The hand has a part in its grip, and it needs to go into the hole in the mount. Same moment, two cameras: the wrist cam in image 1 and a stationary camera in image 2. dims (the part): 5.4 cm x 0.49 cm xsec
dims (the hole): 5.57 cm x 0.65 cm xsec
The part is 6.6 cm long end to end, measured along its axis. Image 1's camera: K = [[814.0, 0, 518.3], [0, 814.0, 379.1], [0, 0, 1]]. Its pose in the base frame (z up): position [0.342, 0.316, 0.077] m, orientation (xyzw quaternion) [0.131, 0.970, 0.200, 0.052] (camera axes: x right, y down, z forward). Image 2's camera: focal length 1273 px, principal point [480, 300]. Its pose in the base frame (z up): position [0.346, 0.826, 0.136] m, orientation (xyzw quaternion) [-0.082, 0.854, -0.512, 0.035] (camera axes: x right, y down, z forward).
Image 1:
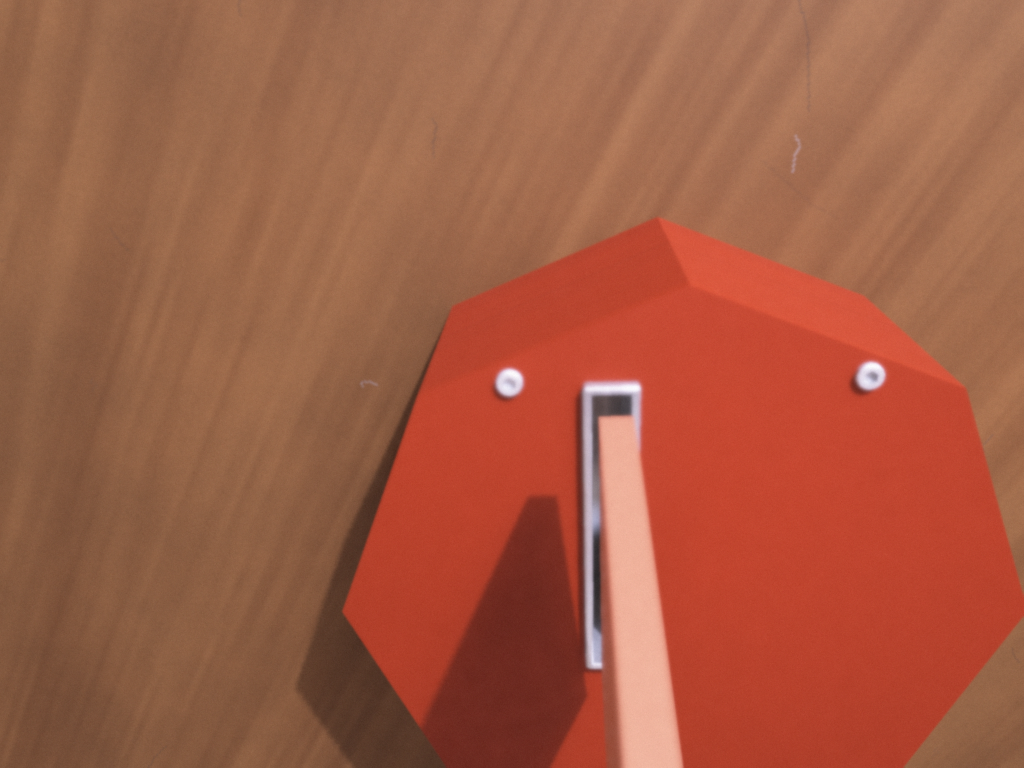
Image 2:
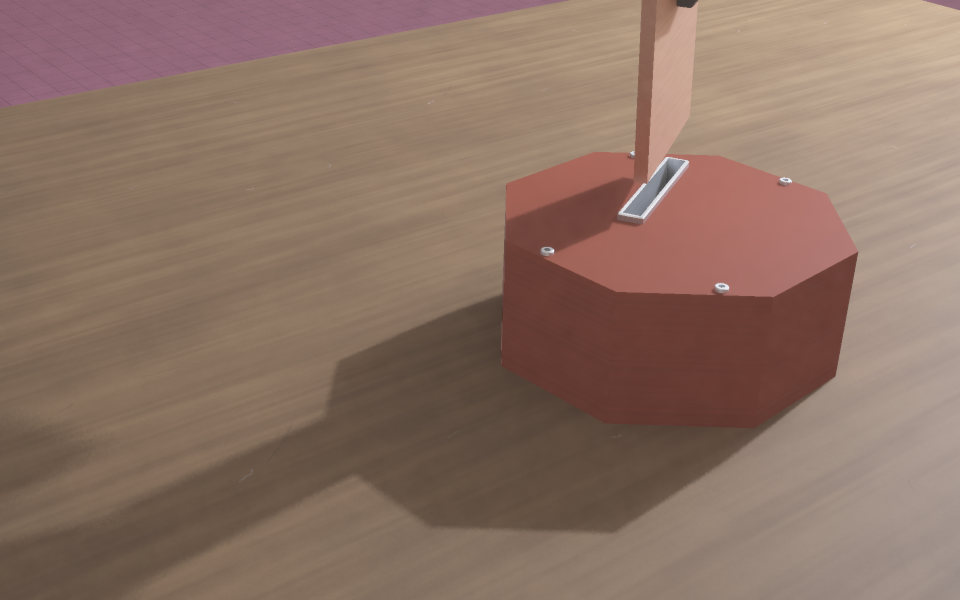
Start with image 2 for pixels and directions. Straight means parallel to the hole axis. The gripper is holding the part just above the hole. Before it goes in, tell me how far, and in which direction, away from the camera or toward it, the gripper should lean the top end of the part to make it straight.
7 degrees, away from the camera
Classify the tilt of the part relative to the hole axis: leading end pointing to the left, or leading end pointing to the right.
right
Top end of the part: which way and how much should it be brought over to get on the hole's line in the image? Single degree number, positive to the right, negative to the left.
2°
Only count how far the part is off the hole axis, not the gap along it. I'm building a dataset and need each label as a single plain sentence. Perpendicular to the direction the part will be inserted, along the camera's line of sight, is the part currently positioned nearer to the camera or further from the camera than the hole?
It is positioned further from the camera.
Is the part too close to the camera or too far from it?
Too far
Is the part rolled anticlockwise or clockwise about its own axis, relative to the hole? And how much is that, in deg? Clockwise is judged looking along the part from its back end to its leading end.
anticlockwise, 1 deg
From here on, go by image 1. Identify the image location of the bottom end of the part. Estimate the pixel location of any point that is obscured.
[616, 558]
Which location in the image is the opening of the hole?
[611, 540]
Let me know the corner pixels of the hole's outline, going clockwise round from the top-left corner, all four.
[591, 396], [632, 395], [628, 664], [593, 664]
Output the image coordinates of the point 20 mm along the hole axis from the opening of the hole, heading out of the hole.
[618, 617]
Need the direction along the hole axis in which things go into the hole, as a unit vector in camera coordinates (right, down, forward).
[0.05, -0.40, 0.91]
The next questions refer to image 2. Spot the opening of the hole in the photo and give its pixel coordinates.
[655, 185]
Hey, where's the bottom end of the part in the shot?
[662, 148]
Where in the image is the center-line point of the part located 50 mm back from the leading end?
[670, 15]
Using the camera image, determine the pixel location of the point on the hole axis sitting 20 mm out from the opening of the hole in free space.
[660, 132]
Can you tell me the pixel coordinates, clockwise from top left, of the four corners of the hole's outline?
[668, 158], [685, 161], [640, 215], [622, 212]
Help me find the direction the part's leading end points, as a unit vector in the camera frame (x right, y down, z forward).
[0.03, 0.82, 0.57]
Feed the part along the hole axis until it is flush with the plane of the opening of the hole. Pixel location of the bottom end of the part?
[659, 180]
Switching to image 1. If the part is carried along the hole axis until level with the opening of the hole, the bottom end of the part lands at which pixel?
[611, 515]
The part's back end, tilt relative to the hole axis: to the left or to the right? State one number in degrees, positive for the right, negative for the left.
-1
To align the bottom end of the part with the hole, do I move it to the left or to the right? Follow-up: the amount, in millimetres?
left, 0.5 mm
